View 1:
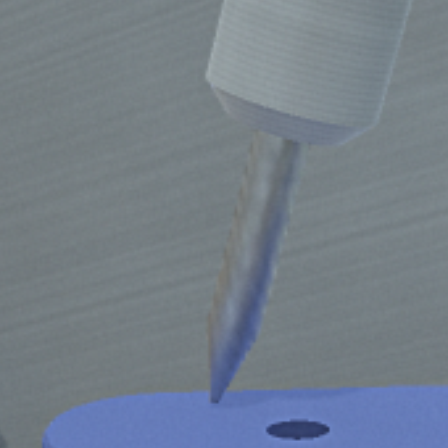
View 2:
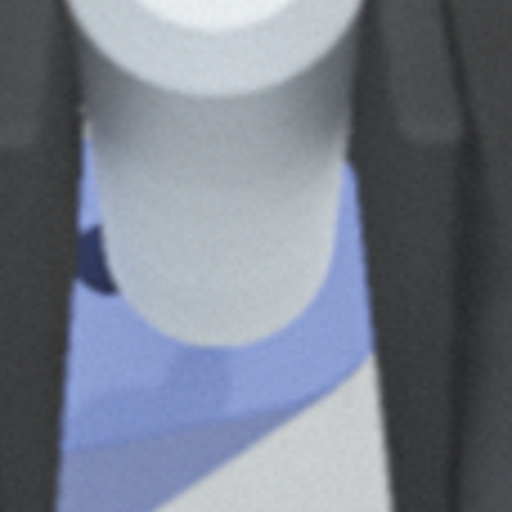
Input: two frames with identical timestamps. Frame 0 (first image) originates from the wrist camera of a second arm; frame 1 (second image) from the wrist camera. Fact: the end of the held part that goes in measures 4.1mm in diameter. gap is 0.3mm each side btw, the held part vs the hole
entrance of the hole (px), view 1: (297, 429)
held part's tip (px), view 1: (213, 401)
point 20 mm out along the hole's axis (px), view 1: (294, 147)
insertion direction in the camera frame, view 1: [0.01, 0.94, 0.34]
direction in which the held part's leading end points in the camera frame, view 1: [-0.26, 0.89, 0.38]
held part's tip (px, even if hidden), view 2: (221, 334)
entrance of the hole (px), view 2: (106, 259)
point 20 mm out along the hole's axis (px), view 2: (190, 169)
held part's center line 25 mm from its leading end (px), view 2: (219, 223)
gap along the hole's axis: 1 mm
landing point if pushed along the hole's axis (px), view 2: (218, 336)
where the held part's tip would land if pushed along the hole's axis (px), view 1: (214, 408)
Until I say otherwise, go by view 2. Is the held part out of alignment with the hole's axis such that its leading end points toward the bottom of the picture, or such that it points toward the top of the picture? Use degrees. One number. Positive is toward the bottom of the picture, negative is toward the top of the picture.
0
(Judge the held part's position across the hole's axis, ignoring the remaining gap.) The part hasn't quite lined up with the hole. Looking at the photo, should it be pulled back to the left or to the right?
It should be pulled back to the left.
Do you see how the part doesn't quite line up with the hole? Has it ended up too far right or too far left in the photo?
It's ended up too far right.
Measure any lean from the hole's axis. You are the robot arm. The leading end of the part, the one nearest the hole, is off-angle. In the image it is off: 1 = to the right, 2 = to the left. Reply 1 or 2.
1
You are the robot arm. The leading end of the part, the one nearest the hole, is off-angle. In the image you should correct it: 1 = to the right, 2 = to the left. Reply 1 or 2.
2
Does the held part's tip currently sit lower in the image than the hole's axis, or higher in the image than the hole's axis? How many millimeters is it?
4 mm lower
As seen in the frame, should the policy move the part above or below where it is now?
Above
